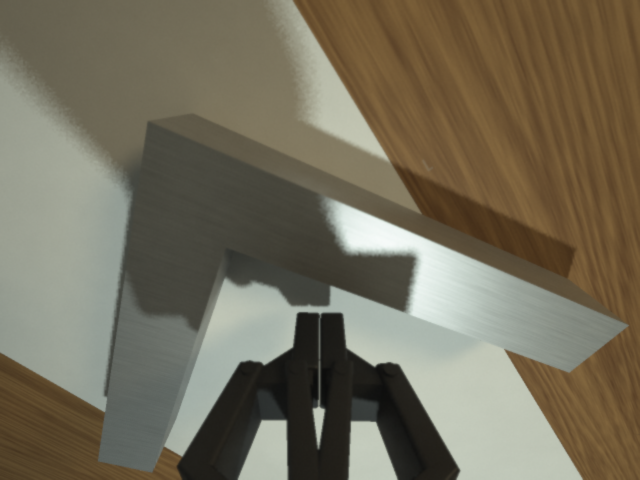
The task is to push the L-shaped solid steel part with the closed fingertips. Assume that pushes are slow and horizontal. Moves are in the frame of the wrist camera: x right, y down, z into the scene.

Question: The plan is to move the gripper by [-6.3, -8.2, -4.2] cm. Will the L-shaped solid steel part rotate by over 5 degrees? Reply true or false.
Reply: true

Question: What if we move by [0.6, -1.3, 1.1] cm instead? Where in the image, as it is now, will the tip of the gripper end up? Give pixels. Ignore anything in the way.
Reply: [332, 295]

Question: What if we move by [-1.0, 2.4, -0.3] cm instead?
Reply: [294, 394]

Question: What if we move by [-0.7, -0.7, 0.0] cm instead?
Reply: [303, 316]
